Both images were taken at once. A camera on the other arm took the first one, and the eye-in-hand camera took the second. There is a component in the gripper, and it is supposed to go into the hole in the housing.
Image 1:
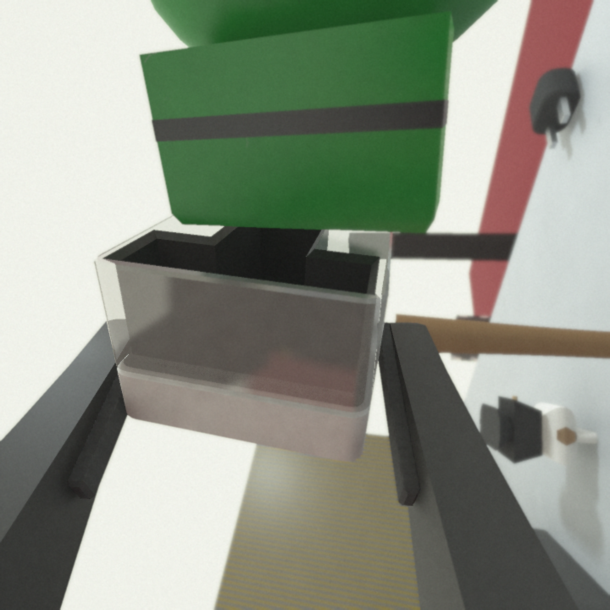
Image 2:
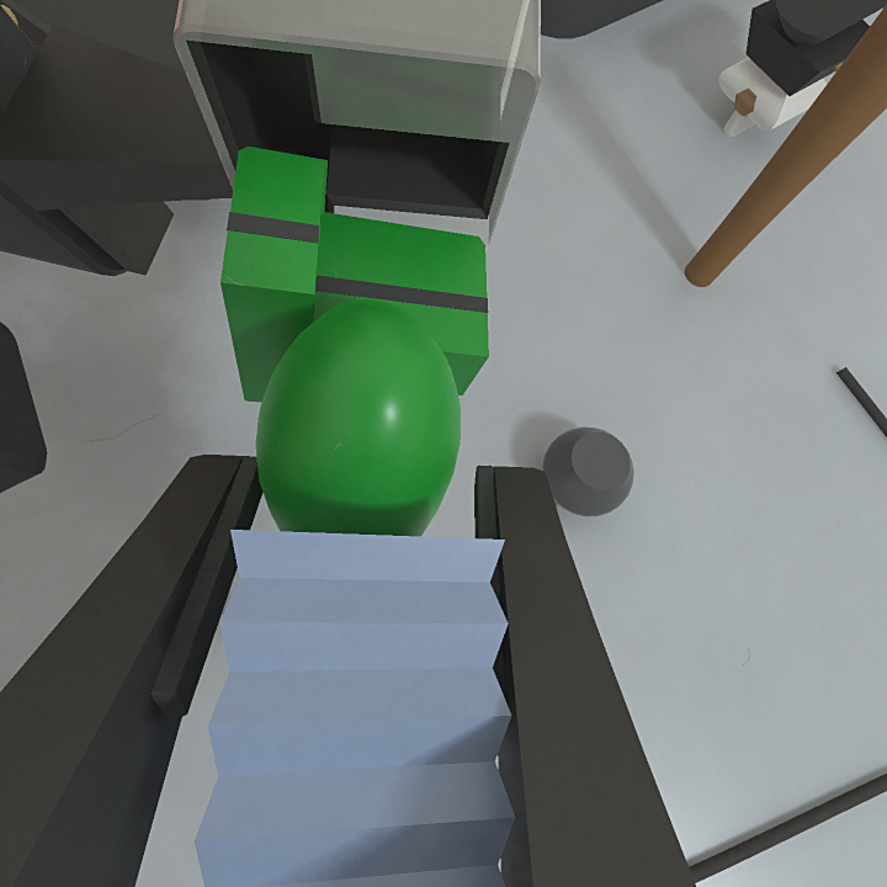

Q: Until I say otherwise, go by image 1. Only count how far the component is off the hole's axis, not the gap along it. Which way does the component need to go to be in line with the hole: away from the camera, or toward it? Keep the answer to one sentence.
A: It needs to go away from the camera.

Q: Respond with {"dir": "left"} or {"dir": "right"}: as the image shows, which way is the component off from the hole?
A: {"dir": "right"}

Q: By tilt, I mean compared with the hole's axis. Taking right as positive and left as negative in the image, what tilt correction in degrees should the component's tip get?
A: -6°

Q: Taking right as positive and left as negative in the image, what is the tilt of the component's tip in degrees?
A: 6°

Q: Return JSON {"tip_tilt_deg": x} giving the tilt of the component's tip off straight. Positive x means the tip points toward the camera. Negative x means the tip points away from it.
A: {"tip_tilt_deg": 3}
